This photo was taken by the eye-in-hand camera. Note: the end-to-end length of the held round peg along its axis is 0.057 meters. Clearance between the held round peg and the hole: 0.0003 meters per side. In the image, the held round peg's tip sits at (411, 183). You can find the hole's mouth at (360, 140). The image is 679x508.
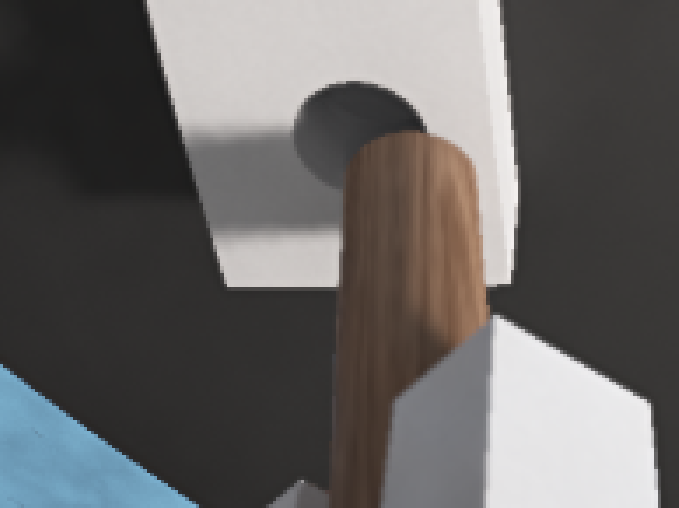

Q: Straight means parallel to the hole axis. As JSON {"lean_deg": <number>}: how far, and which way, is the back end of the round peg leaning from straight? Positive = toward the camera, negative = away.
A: {"lean_deg": -3.4}

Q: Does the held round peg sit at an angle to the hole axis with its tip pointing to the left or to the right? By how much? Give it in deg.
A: 8.2 degrees left

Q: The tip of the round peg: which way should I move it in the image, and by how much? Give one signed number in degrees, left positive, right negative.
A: -8.2°

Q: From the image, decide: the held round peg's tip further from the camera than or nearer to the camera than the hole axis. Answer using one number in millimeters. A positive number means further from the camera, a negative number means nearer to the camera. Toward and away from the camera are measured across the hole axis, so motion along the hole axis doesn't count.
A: 3
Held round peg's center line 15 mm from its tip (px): (412, 280)
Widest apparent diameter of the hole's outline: 139 px
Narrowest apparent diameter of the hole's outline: 112 px
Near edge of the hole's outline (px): (374, 83)
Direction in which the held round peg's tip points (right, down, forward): [-0.09, -0.60, 0.80]
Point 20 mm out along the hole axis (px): (328, 255)
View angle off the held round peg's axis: 41.9 degrees
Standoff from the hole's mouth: 1 mm
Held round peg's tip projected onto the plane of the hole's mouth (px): (412, 176)
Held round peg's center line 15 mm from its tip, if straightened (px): (393, 270)
